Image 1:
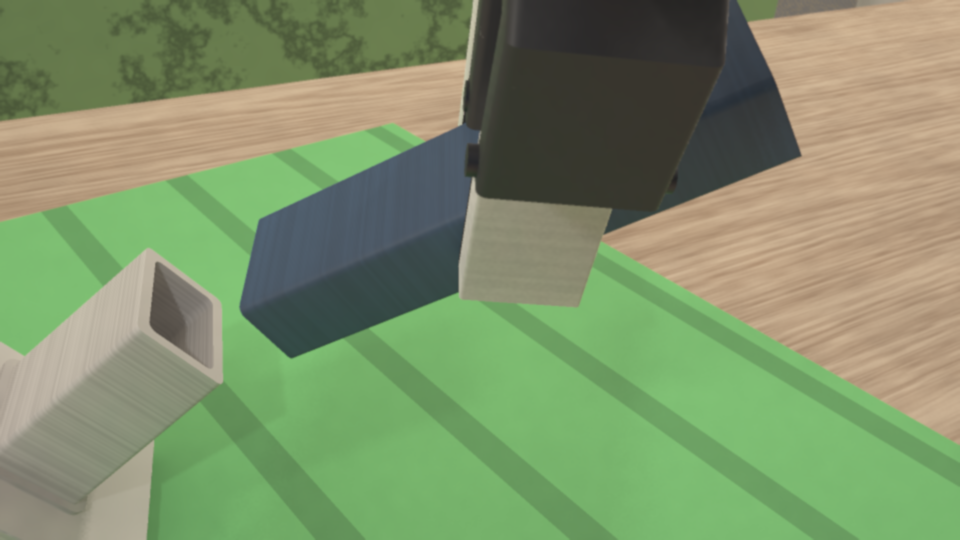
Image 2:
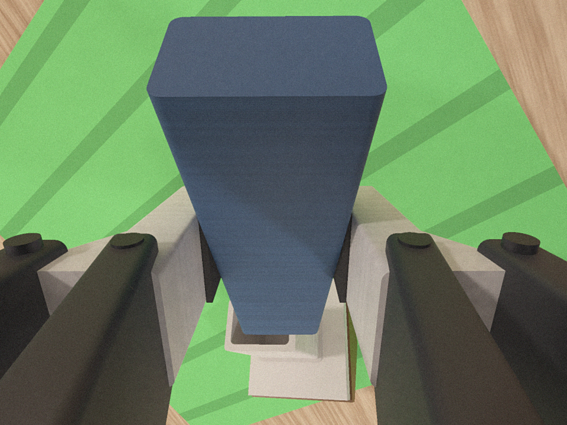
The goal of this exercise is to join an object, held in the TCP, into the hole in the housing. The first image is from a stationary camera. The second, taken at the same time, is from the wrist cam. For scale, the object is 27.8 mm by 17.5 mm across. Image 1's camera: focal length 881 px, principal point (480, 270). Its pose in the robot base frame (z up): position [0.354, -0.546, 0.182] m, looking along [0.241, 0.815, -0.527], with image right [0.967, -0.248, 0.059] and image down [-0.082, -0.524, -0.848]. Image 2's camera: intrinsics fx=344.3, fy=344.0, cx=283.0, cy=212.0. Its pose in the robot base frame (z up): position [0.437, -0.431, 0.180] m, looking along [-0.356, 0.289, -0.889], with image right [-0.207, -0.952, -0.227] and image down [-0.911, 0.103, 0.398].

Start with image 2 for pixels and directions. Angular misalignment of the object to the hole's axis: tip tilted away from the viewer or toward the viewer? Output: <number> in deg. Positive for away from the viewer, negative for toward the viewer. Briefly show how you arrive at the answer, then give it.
Tip at (280, 310)
50 mm back along its center line: (277, 248)
If it were straight, that would be at (218, 274)
The difference has a component of 36.4 px toward the viewer
At about 3.44 px/mm, that's 36.4 / 3.44 = 10.6 mm
Its rear end leans asin(10.6 / 50) = 12° that way, so its tip points away from the viewer
Final answer: +12
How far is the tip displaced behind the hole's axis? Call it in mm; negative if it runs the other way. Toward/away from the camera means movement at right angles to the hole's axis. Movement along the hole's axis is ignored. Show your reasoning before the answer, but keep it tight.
Image 2: tip at (280, 310), hole at (260, 323)
Image 1: tip at (276, 286), hole at (183, 313)
Let g be the gap along the axis, d the offset away from image 2's camera, and s the offset downward in image 2
s ≈ -8.2 mm
In image 2 it looks -5.3 mm out along the axis: 0.39 g + 0.92 d + 0.06 s = -5.3
In image 1 it looks 17.1 mm out along the axis: 0.9 g + 0.43 d = 17.1
Solving: g = 27.0 mm, d = -16.7 mm
Final answer: -16.7
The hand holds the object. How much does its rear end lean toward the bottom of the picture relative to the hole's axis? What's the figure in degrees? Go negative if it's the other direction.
-14
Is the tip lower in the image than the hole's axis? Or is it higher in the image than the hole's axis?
higher
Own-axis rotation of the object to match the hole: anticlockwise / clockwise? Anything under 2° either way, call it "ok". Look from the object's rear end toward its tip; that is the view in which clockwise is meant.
clockwise
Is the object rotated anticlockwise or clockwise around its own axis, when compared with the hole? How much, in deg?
3° anticlockwise
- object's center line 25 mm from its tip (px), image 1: (378, 242)
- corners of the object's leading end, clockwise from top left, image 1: (259, 214), (309, 265), (293, 362), (237, 311)
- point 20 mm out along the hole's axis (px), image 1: (246, 259)
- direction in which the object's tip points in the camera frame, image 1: [-0.88, 0.35, 0.32]
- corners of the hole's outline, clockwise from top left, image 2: (233, 304), (290, 303), (288, 344), (230, 344)
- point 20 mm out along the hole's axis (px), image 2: (242, 316)
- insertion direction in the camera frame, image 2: [0.31, 0.42, 0.85]
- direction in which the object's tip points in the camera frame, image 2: [0.01, 0.55, 0.83]
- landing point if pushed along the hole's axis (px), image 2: (299, 321)
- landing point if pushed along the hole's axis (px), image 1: (183, 364)
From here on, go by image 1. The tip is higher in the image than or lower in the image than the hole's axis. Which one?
lower
